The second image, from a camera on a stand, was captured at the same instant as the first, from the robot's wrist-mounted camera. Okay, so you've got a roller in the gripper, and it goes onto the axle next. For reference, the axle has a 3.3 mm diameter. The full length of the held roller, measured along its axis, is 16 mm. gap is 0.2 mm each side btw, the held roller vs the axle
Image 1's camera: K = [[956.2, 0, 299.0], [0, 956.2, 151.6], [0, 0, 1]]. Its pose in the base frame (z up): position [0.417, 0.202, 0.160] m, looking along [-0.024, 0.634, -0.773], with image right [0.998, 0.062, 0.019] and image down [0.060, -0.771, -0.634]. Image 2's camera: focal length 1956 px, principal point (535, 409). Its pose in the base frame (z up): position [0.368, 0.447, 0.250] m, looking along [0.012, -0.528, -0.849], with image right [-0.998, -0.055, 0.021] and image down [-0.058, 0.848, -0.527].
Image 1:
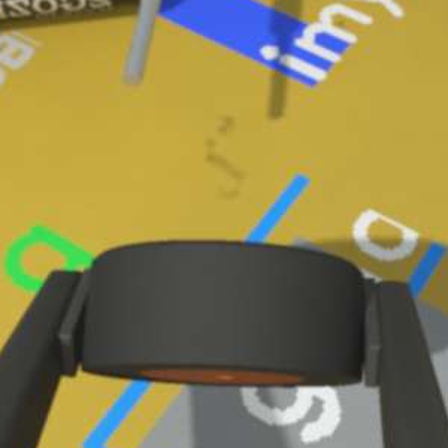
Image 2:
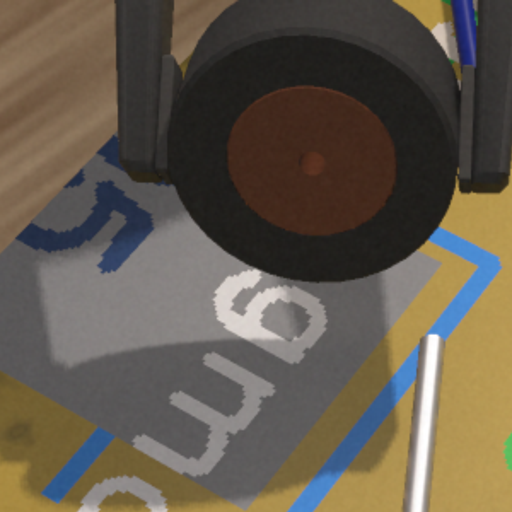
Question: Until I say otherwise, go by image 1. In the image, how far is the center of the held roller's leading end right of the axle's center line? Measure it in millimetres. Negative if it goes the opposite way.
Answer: 20
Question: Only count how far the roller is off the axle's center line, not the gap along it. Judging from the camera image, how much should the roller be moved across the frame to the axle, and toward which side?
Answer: 20 mm toward the left
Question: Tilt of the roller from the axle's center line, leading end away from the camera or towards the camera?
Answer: Towards
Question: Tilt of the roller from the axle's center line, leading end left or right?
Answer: Left
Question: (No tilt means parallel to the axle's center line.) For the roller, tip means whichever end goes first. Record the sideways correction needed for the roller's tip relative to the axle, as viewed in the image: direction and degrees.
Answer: Right, 6°
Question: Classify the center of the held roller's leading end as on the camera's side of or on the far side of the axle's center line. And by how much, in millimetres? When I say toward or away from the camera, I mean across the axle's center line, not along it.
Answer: Far side, 2 mm
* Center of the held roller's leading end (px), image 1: (228, 267)
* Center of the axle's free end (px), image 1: (132, 80)
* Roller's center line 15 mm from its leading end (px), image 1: (223, 371)
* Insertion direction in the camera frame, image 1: [0.06, -0.77, 0.63]
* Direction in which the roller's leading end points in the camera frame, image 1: [0.03, -0.95, 0.30]
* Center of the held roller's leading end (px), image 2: (312, 163)
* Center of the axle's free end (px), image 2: (432, 342)
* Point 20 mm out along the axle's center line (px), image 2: (445, 215)
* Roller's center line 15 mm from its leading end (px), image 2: (322, 111)
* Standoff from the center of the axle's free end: 32 mm
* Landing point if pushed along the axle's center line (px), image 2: (283, 356)
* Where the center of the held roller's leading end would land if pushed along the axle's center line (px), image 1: (249, 108)
